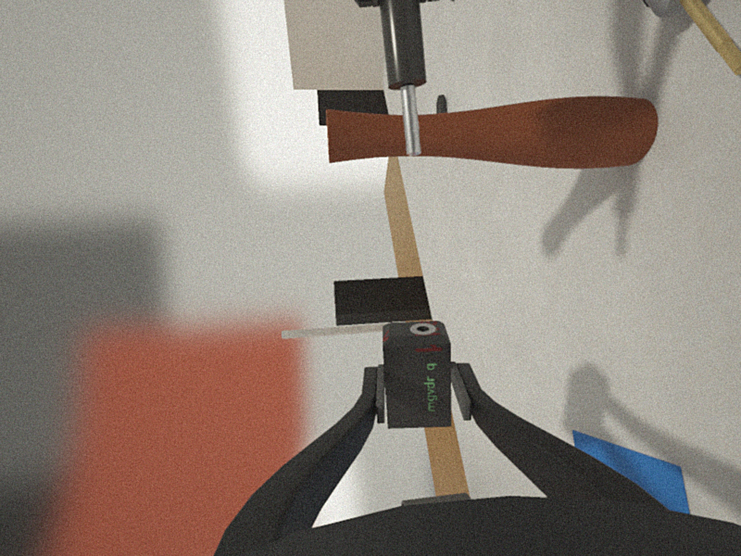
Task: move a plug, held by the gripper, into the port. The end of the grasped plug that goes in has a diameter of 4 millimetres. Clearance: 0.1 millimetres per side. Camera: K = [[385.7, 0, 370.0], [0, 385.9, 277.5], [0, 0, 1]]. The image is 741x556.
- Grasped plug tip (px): x=414, y=155
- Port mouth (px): x=422, y=328
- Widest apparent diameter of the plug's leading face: 10 px
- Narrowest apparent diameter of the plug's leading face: 1 px
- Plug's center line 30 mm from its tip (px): x=402, y=34
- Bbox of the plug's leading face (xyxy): [409, 154, 419, 156]
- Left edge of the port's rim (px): x=416, y=329
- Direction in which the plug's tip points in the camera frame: [0.13, 0.97, 0.22]
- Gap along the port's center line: 56 mm
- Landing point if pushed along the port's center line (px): x=419, y=336
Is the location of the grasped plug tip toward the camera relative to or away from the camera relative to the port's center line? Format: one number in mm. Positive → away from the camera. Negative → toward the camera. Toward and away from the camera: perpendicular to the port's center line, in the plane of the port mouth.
-6
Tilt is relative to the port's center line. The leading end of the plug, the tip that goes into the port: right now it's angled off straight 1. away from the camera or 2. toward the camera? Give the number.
2
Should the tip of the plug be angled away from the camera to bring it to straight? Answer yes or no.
yes
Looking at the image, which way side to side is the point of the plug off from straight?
Right
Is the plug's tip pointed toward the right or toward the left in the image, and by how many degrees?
Toward the right, 4°
